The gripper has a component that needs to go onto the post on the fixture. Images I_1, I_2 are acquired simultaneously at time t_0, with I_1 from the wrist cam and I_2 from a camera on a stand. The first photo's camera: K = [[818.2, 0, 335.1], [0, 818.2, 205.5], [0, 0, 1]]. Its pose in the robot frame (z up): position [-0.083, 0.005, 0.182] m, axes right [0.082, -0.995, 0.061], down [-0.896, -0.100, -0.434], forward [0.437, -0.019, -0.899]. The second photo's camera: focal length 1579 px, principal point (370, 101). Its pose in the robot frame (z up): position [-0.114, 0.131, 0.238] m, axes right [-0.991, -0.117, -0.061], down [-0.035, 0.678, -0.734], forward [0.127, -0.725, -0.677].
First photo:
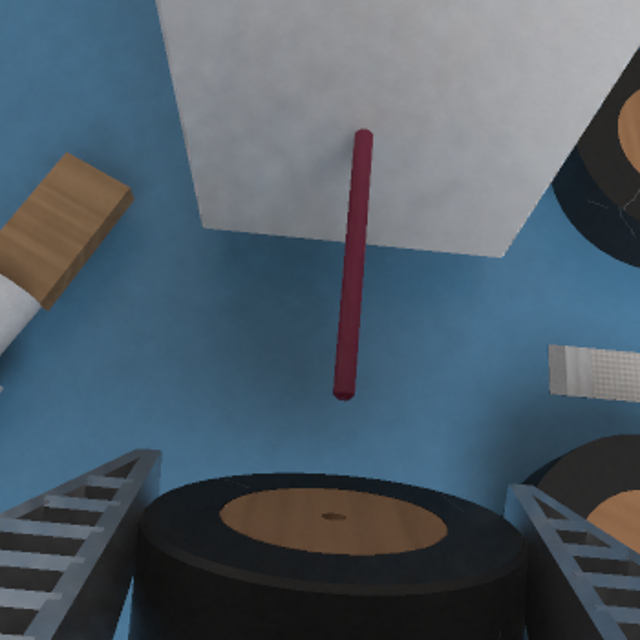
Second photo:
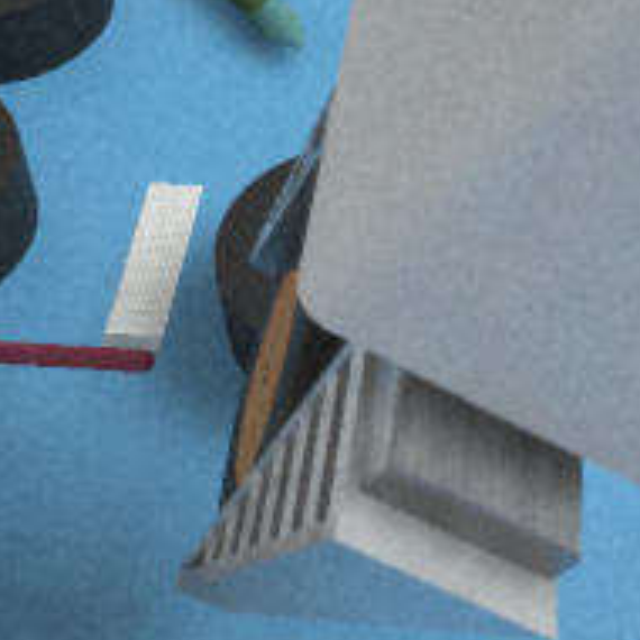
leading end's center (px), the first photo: (333, 516)
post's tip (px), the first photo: (343, 399)
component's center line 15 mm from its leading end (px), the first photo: (326, 629)
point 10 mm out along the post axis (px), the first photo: (337, 471)
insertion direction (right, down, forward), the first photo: [0.08, -0.90, 0.44]
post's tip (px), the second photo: (153, 361)
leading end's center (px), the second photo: (265, 375)
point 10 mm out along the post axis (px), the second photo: (223, 365)
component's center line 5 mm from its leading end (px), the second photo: (299, 384)
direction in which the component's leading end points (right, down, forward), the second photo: [-0.95, -0.27, -0.14]
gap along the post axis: 16 mm
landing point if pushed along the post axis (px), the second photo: (155, 368)
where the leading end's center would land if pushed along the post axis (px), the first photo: (342, 402)

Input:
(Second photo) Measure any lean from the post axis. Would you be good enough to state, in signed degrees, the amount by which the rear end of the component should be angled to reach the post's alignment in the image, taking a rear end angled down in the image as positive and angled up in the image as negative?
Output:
-11°

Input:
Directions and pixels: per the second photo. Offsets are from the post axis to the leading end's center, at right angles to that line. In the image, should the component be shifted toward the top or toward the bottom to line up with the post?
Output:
Toward the top

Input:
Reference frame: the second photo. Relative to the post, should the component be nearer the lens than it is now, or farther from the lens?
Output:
Nearer

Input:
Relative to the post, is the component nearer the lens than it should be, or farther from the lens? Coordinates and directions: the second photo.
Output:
Farther

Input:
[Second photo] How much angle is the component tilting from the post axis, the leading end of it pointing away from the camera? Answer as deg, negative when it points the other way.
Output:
-17

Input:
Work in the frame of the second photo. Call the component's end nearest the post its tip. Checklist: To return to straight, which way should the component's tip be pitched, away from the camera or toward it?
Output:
The tip should be pitched 17° away from the camera.

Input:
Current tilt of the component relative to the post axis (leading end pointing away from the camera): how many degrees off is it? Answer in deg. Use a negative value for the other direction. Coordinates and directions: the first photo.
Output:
-20

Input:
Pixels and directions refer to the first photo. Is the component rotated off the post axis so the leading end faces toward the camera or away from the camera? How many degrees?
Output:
toward, 20 degrees
